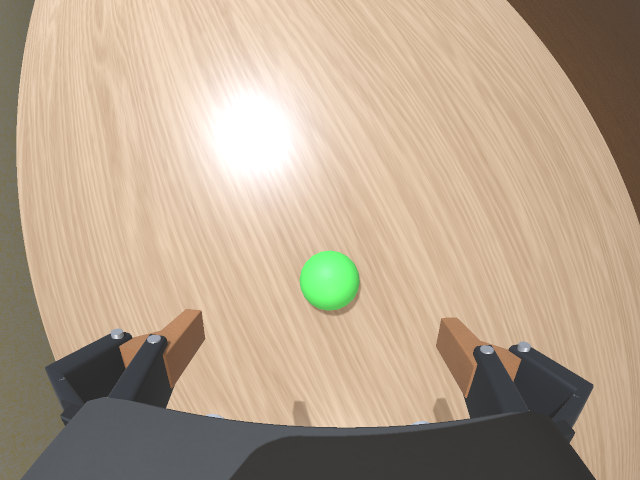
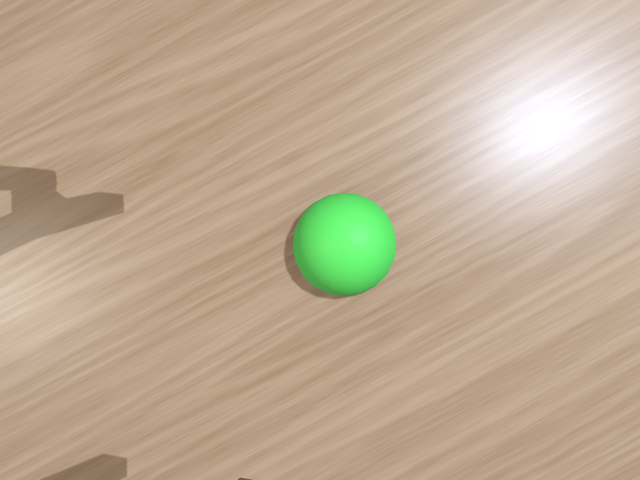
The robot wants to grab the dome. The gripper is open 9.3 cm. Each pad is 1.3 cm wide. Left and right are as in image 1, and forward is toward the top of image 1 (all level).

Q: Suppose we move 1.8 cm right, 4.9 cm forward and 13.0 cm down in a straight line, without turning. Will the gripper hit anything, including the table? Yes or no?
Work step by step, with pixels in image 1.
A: Path of the gripper's tip: [320, 333] to [344, 243]
Height above the table: 11.8 cm to -1.2 cm
After 12.5 cm, a finger hits the table at [280, 254].
Answer: Yes
